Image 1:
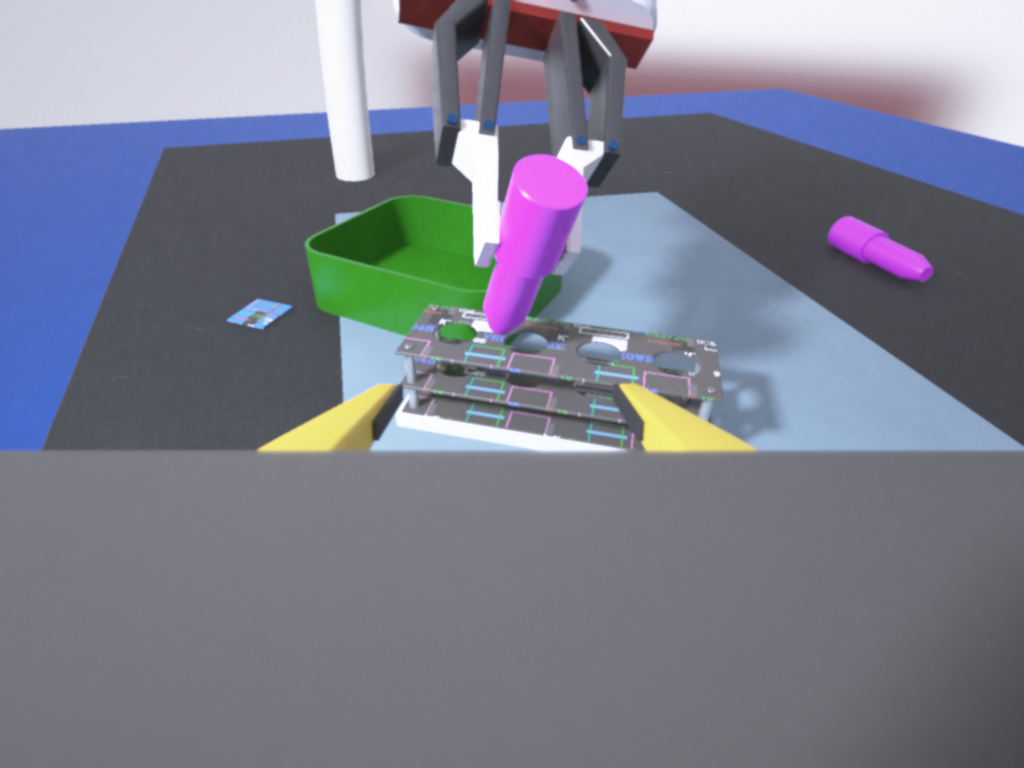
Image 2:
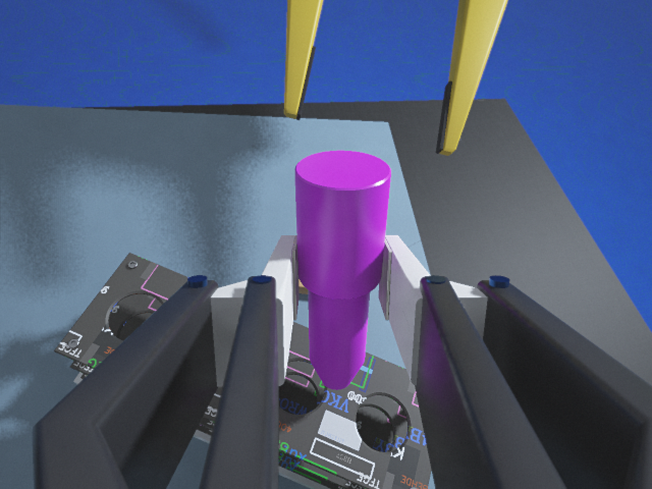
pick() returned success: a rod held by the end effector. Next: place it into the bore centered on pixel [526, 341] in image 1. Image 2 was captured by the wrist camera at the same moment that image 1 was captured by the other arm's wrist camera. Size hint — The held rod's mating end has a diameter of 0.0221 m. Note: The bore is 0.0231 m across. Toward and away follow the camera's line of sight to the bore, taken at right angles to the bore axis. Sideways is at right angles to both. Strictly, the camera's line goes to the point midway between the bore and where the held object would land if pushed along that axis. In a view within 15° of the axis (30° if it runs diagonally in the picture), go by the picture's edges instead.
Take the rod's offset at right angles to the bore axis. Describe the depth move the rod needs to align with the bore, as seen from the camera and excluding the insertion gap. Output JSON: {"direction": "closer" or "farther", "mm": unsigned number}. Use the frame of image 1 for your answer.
{"direction": "farther", "mm": 3}
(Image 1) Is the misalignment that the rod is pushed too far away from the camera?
No
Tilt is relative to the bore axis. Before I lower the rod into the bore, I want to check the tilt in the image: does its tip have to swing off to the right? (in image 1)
Yes
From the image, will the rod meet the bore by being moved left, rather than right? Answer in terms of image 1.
No
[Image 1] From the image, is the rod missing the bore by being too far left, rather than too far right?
Yes
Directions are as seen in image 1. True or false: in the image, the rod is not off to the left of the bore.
False
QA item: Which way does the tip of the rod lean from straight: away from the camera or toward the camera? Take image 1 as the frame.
The tip leans 23° away from the camera.
